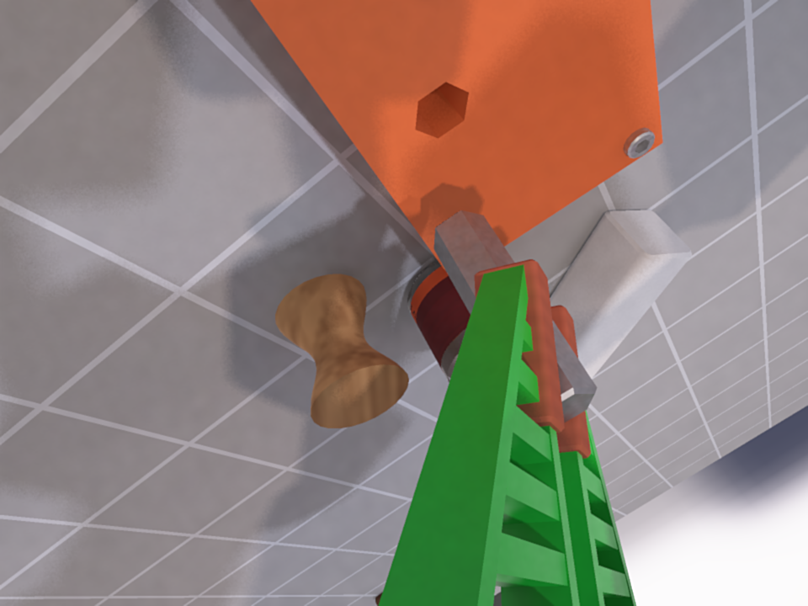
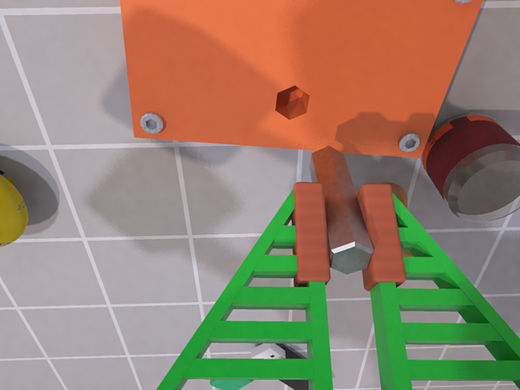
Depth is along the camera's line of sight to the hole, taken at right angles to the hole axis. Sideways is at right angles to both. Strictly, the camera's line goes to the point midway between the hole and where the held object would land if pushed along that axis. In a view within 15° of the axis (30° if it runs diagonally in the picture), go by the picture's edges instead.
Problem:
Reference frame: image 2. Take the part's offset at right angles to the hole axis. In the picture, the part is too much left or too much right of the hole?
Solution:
Too much right
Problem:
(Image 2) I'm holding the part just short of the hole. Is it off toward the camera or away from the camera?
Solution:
It's off away from the camera.
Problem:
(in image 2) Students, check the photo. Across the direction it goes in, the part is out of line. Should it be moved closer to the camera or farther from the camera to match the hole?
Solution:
Closer
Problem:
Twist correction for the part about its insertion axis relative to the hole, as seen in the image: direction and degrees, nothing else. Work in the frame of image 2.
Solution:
clockwise 4°
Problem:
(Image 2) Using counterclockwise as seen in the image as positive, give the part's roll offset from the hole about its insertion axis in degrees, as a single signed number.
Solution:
4
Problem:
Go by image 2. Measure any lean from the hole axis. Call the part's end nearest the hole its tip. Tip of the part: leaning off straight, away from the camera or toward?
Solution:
Toward
